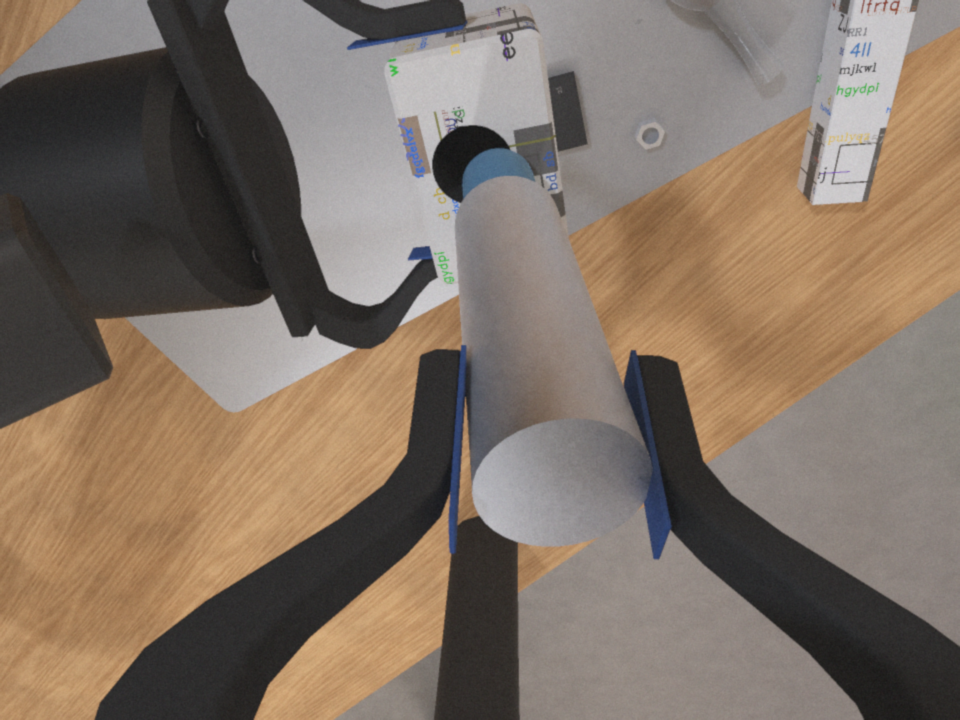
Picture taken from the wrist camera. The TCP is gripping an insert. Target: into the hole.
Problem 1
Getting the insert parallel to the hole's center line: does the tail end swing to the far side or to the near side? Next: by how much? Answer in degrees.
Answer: 0°
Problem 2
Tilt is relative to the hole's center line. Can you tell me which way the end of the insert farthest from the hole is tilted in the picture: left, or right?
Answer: Right
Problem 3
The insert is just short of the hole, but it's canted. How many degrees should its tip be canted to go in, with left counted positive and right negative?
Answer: -3°
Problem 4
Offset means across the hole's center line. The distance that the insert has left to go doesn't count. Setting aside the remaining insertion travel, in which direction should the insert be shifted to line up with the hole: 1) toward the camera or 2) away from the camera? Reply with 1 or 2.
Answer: 1
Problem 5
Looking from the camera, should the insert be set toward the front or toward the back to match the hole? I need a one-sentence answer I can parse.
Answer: It should be set toward the front.
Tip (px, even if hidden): (497, 181)
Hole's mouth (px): (472, 166)
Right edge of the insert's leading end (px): (529, 179)
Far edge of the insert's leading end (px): (498, 210)
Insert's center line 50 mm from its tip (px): (521, 295)
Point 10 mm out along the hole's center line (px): (473, 183)
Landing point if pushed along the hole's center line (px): (497, 180)
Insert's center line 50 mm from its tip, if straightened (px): (506, 295)
